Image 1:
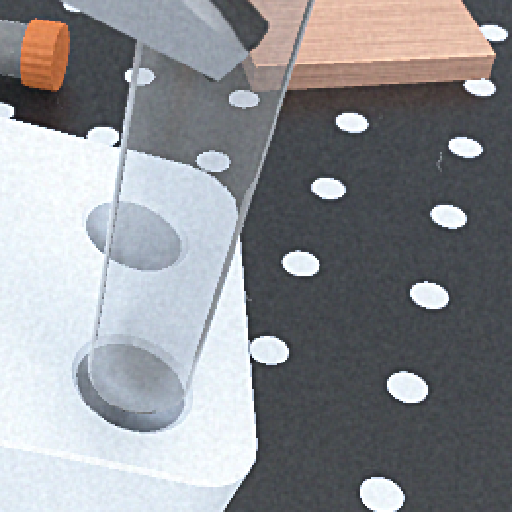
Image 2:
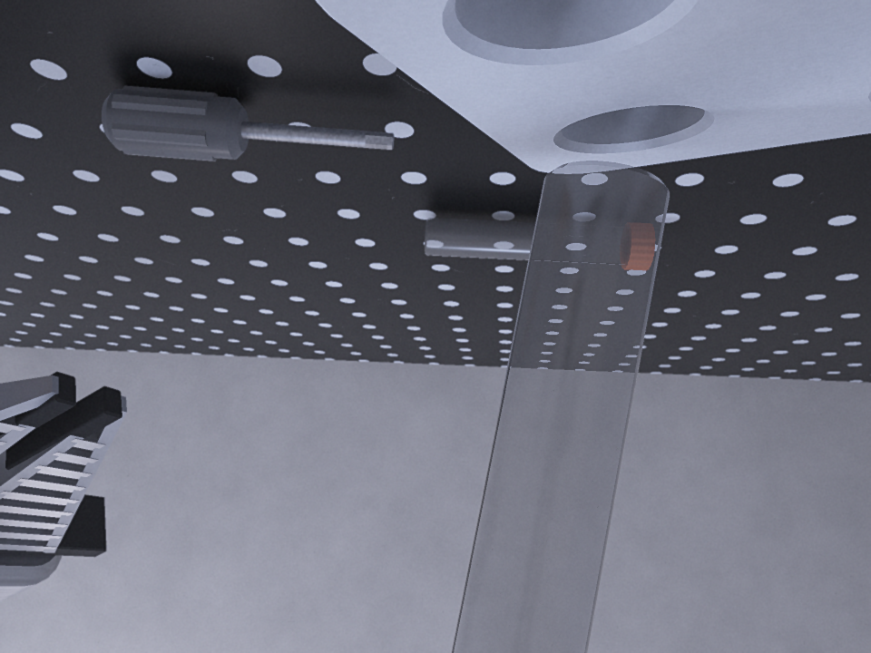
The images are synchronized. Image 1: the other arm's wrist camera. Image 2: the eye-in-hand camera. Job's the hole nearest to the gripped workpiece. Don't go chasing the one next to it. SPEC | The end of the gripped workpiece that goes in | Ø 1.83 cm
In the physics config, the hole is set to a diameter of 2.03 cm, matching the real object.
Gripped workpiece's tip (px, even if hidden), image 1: [140, 370]
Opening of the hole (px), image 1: [133, 382]
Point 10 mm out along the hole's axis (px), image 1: [150, 344]
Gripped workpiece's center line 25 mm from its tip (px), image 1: [160, 284]
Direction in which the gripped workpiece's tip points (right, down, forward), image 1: [-0.09, 0.50, 0.86]
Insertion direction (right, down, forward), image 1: [-0.28, 0.63, 0.73]
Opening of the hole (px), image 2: [631, 132]
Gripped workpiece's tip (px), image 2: [606, 182]
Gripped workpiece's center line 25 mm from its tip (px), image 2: [575, 346]
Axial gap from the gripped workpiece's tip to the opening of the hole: 7.2 mm
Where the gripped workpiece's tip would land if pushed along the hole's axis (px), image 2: [604, 134]
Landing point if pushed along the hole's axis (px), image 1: [127, 396]
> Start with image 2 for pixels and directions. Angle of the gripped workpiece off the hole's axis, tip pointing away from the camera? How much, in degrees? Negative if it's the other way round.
9
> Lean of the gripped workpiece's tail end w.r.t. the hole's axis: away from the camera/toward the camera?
Toward
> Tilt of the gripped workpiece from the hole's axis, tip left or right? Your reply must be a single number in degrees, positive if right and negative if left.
12
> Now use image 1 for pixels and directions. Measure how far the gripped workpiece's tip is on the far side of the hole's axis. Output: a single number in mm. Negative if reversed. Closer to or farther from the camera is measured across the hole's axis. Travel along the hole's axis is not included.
-3.9
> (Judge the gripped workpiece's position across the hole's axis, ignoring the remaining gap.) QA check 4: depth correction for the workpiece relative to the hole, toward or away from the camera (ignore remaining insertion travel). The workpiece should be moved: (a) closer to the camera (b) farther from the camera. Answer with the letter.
b
